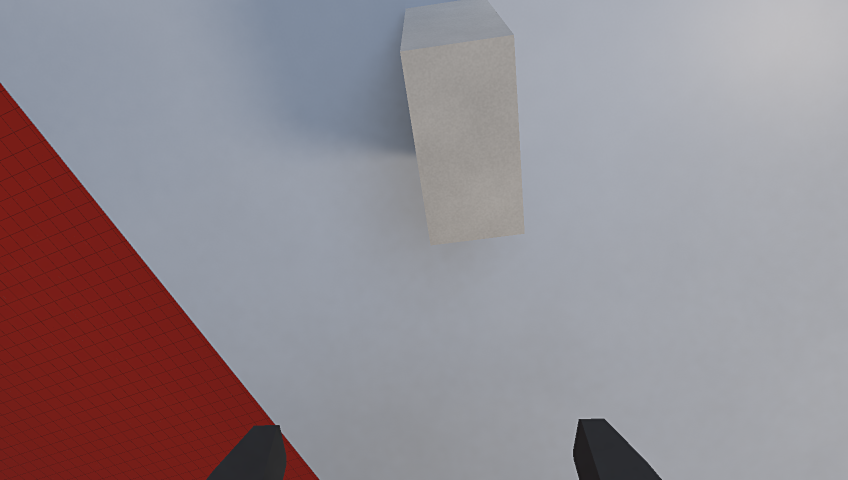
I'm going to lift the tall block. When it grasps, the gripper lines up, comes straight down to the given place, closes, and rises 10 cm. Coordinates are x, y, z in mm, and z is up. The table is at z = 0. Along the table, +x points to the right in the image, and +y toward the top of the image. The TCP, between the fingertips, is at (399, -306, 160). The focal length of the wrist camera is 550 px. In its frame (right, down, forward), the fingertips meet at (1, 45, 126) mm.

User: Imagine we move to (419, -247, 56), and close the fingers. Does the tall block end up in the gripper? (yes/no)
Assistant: yes
